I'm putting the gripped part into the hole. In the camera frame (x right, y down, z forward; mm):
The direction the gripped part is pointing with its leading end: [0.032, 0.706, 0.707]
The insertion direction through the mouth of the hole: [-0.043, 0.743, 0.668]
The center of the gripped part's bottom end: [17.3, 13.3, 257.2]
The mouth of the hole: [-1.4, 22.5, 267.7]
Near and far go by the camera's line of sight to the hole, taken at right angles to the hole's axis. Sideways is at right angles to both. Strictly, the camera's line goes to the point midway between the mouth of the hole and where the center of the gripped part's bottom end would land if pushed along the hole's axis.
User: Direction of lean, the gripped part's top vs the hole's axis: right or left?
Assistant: Left
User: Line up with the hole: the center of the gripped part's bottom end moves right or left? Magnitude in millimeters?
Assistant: Left, 18.1 mm
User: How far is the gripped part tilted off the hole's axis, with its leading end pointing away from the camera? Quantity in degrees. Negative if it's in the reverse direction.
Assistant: 3.4
